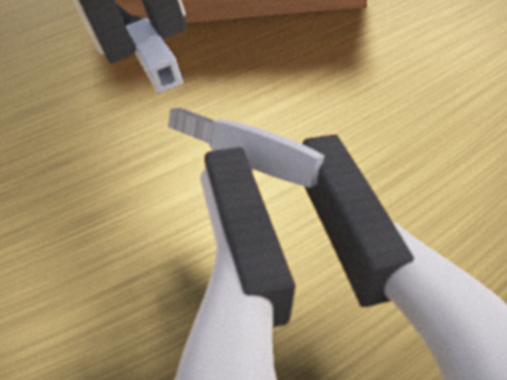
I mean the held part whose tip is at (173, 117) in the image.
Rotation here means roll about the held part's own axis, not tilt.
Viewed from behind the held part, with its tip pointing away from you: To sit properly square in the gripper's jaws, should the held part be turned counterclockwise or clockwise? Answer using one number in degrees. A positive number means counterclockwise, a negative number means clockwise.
17.6
